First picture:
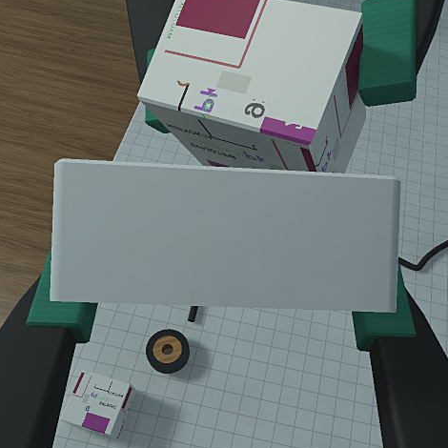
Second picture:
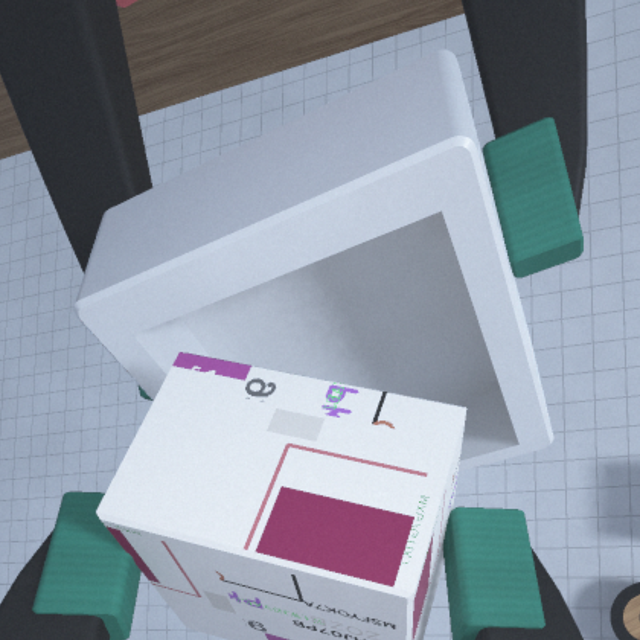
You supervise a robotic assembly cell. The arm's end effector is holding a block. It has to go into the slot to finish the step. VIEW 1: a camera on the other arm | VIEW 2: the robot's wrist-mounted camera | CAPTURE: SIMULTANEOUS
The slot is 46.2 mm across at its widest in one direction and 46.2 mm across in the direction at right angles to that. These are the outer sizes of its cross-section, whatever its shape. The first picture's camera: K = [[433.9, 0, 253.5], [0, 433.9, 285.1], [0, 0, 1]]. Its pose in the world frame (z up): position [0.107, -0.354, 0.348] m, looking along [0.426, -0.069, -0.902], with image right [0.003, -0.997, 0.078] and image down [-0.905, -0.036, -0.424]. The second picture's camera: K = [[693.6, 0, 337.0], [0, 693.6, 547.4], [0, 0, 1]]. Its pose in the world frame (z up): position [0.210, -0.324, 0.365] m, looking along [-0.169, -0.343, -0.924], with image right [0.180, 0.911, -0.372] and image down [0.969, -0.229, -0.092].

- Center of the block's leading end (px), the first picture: (245, 160)
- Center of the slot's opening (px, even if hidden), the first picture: (230, 201)
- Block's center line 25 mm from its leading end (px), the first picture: (283, 63)
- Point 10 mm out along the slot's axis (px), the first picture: (232, 158)
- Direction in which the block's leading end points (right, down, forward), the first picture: [-0.36, 0.93, -0.02]
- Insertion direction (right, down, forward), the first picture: [-0.04, 1.00, 0.01]
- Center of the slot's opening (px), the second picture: (343, 394)
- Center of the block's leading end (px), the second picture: (331, 460)
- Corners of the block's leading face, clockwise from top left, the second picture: (186, 352), (462, 406), (445, 544), (242, 496)
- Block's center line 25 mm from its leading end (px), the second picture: (277, 605)
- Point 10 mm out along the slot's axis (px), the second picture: (343, 442)
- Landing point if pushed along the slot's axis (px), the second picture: (331, 411)
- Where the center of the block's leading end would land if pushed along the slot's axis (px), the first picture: (244, 203)
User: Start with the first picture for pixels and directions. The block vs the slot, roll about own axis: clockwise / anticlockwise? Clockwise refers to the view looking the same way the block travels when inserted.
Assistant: Clockwise
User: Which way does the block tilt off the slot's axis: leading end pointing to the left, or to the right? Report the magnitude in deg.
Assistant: Left, 19 degrees
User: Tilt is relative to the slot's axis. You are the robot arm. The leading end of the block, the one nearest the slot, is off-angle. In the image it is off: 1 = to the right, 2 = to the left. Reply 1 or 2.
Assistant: 2
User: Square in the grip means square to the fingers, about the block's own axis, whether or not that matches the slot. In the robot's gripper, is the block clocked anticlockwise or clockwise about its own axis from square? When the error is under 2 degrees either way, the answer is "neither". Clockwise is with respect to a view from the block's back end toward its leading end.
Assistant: Anticlockwise
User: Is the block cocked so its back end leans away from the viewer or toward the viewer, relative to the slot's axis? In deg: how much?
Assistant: Away, 1 degree
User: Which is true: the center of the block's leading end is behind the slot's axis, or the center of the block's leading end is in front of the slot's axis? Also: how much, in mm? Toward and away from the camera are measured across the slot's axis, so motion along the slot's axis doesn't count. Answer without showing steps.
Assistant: Behind, 3 mm
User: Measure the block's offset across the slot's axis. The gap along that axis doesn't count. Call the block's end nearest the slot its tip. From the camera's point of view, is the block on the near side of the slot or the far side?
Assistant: The far side.
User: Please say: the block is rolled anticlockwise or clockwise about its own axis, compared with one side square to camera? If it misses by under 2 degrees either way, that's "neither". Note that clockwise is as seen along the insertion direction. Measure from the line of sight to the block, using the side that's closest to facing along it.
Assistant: Clockwise
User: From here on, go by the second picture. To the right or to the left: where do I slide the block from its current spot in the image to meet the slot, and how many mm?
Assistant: To the right, 2 mm
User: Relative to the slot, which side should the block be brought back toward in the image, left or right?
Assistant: Right
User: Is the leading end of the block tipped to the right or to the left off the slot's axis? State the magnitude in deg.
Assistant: Right, 18 degrees
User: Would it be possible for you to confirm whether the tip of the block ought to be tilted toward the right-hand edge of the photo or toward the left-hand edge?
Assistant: It ought to be tilted toward the left-hand edge.
